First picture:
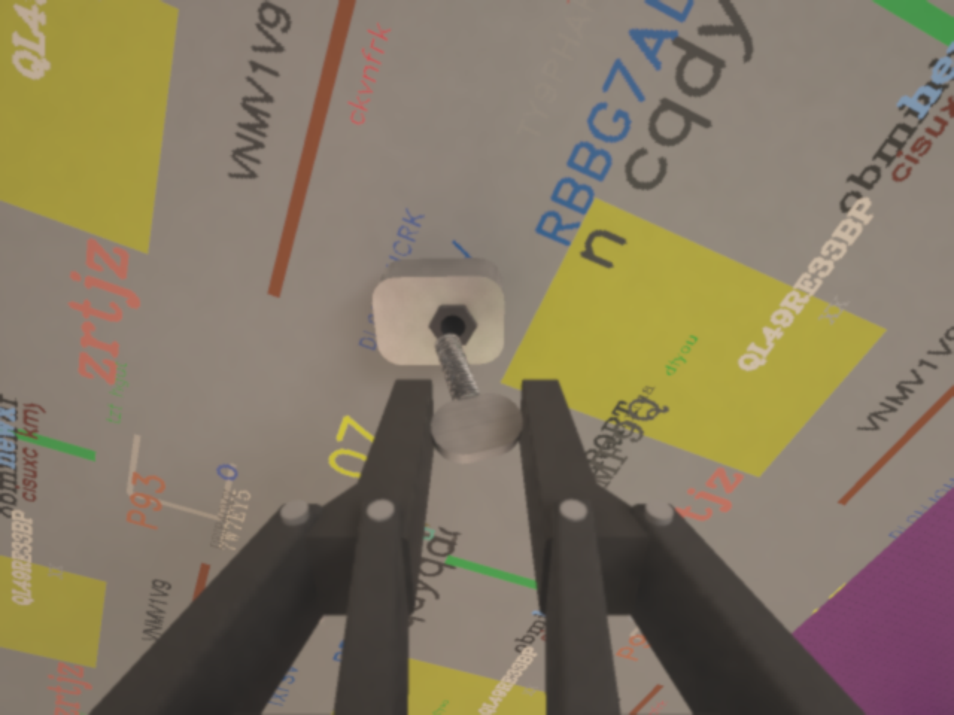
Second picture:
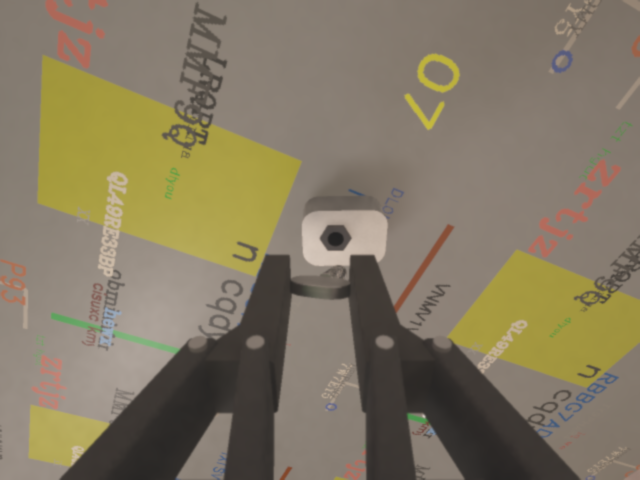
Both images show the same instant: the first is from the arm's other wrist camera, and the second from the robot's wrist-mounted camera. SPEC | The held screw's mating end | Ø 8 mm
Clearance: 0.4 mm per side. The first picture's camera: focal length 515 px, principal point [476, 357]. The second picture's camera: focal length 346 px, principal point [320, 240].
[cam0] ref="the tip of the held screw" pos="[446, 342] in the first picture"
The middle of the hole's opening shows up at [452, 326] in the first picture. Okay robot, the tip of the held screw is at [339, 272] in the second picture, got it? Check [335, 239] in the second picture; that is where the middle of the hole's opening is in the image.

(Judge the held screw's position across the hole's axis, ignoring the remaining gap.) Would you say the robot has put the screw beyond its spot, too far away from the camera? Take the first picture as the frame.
No

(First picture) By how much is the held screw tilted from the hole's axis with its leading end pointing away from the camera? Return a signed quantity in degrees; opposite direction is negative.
-20.9

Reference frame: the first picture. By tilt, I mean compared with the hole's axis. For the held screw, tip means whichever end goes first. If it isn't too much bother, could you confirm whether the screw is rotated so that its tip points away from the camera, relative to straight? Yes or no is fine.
No

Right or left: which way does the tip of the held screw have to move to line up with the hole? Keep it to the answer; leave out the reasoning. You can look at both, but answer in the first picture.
Right

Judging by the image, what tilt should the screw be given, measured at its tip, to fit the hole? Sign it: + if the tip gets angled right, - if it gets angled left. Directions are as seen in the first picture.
19.7°
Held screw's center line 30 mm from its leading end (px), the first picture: [476, 425]
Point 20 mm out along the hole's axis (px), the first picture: [450, 353]
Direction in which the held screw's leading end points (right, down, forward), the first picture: [-0.29, -0.74, 0.60]
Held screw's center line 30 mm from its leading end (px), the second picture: [320, 286]
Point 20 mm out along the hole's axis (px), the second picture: [337, 259]
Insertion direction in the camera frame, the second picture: [0.00, -0.47, 0.88]
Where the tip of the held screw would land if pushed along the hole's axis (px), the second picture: [336, 248]
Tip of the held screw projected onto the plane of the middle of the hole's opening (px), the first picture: [450, 312]
